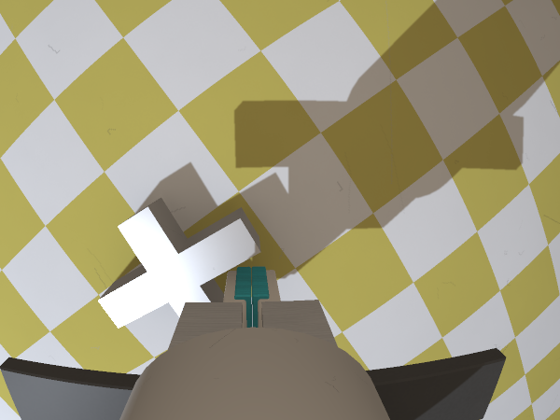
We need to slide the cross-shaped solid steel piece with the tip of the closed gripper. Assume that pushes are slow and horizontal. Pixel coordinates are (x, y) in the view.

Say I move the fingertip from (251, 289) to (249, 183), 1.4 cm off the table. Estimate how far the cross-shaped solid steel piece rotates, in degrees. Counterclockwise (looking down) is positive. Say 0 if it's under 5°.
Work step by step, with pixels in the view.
In the view, it goes mostly up.
The center of mass is at (178, 269).
The push's line passes right of the center of mass.
Pushing up, right of the center of mass, turns it counterclockwise.
Answer: 32
